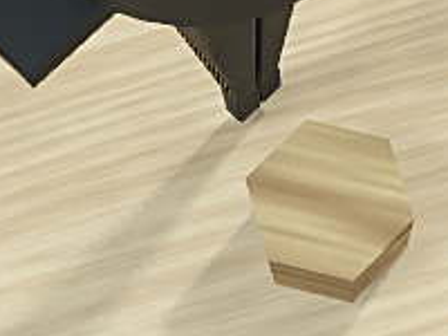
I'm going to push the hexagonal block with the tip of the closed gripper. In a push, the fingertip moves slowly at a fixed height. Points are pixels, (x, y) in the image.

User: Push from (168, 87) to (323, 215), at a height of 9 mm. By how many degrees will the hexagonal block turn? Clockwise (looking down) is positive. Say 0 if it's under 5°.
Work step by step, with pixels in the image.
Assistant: In the image, it goes mostly right.
The center of mass is at (329, 214). Projected to the push's height, it's at (329, 220).
The push's line passes through the center of mass.
Pushing right, through the center of mass, slides it with almost no turn.
Answer: 0
